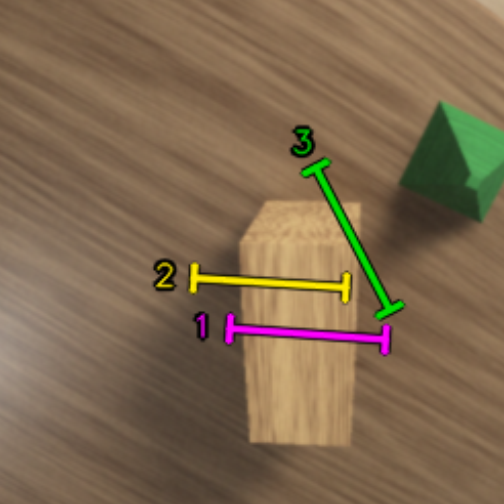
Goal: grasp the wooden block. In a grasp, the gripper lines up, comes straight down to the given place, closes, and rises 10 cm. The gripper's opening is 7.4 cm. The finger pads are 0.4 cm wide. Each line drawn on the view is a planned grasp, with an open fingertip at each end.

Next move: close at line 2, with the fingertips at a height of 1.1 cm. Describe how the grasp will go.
A finger hits the wooden block on the way in.
